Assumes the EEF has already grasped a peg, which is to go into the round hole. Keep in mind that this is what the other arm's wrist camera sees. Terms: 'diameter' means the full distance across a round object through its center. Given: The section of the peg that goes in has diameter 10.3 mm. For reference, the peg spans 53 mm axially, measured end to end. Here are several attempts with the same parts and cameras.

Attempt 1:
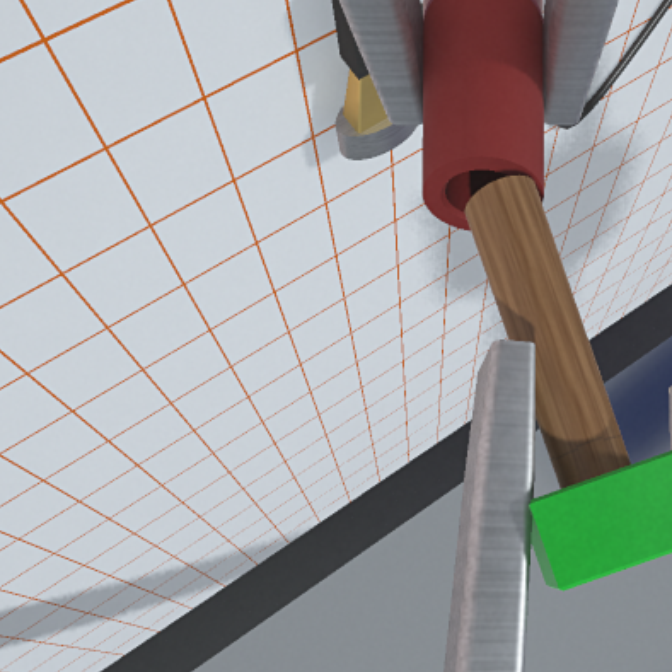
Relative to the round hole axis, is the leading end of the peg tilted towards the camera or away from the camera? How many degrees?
Towards, 3.8°

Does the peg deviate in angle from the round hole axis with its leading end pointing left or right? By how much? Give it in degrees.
Left, 19.4°

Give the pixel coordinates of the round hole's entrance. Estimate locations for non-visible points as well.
[483, 197]

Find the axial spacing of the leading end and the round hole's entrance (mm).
2 mm

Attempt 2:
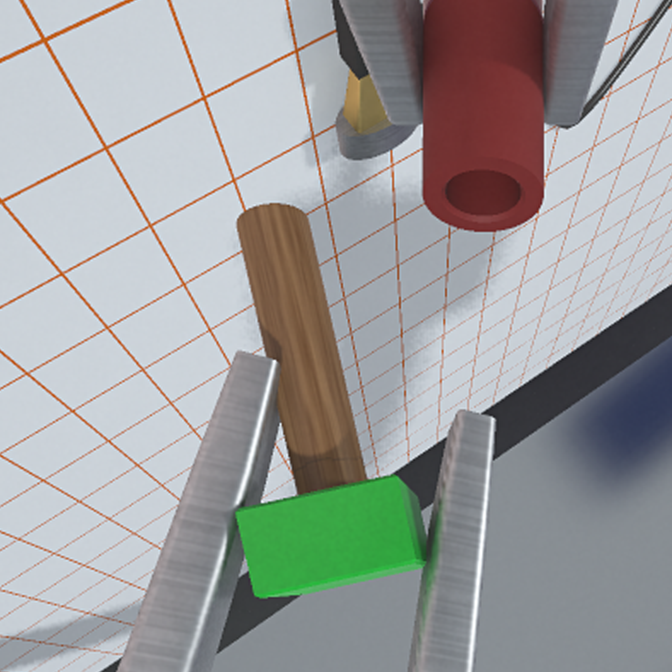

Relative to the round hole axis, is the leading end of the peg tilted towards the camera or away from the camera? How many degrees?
Towards, 0.8°

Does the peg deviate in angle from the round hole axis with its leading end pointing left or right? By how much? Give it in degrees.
Left, 13.0°

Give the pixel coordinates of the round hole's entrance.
[483, 197]

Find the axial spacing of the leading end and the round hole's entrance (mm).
2 mm

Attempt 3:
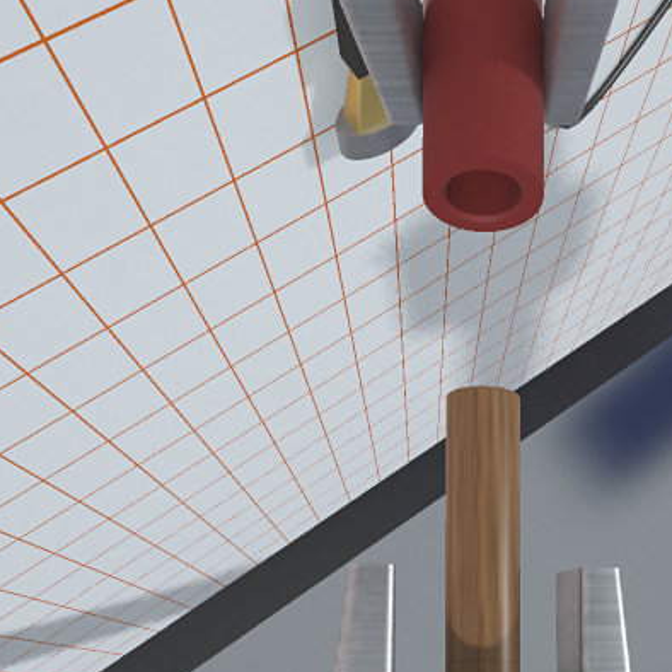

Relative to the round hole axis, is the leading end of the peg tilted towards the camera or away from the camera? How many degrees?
0.0°

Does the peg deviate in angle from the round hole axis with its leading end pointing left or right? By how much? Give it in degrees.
0.0°

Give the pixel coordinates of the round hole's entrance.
[483, 197]

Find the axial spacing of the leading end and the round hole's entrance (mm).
29 mm

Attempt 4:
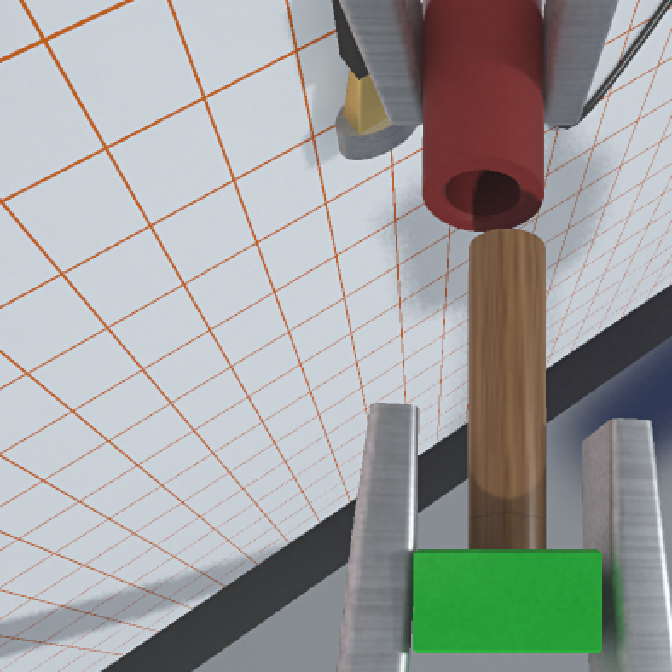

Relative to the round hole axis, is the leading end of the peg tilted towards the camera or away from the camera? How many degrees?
0.0°

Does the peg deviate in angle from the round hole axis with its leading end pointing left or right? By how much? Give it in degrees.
0.0°

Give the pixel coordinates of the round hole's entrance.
[483, 197]

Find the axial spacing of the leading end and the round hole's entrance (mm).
10 mm

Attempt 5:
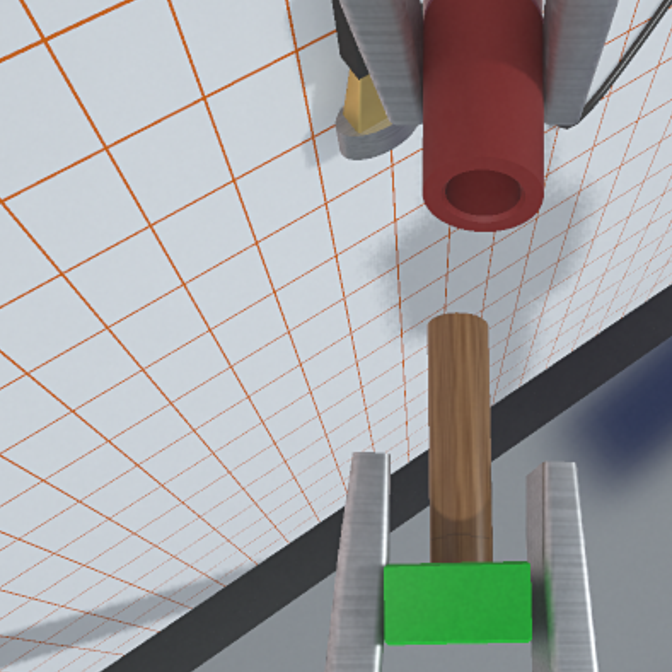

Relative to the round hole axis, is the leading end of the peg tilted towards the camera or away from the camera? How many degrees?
Away, 2.1°

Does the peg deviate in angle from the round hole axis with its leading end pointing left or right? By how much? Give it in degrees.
Left, 1.1°

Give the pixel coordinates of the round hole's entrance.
[483, 197]

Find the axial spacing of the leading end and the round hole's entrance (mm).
11 mm

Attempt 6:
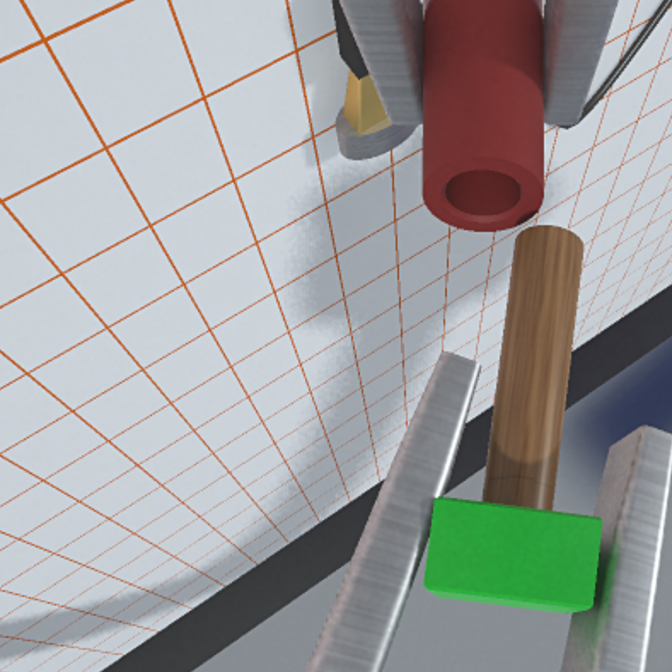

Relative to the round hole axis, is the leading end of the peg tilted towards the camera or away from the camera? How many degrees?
Away, 1.6°

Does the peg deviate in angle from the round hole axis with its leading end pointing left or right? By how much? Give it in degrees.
Right, 7.1°

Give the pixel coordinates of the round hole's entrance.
[483, 197]

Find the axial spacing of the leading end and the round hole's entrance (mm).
5 mm

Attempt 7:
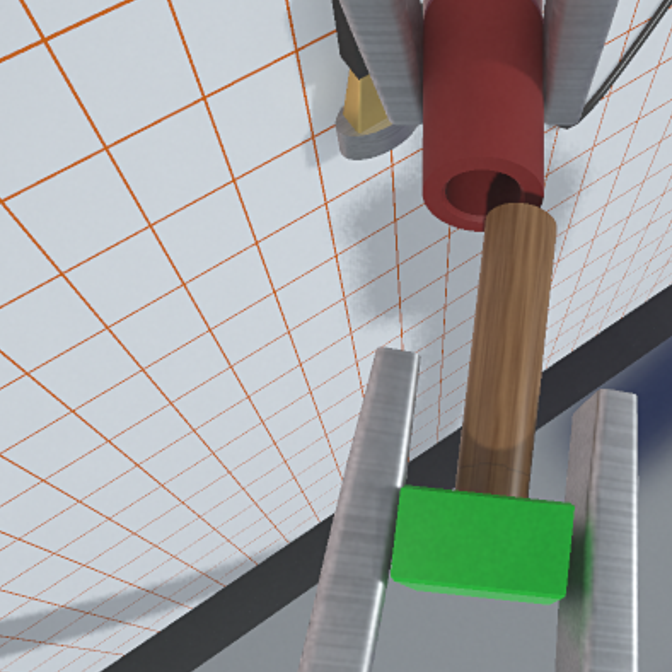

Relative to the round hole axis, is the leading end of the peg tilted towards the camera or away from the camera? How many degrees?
Away, 1.0°

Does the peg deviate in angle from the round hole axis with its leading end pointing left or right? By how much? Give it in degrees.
Right, 6.2°

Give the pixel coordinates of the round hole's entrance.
[483, 197]

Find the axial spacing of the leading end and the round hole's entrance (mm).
3 mm

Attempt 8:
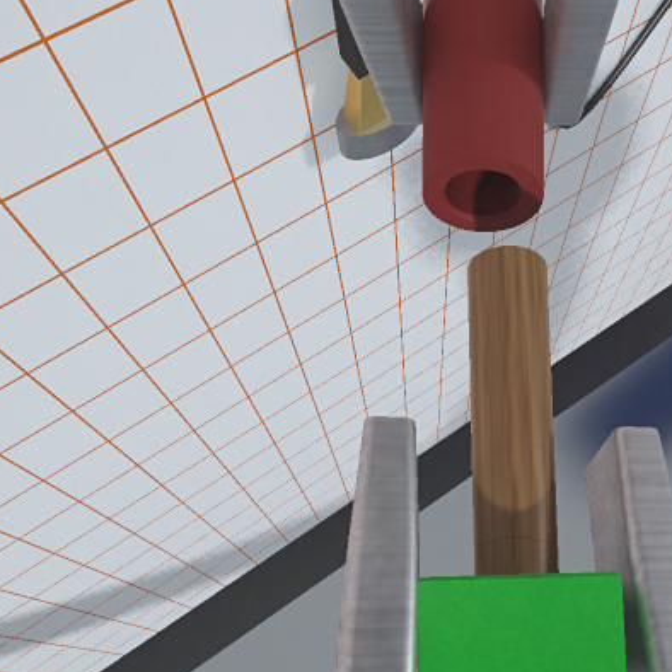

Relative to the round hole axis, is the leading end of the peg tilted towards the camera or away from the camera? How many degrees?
Away, 4.6°

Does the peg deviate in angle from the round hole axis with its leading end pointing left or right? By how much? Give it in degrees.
Left, 1.6°

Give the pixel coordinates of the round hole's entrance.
[483, 197]

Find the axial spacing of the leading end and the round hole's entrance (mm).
15 mm
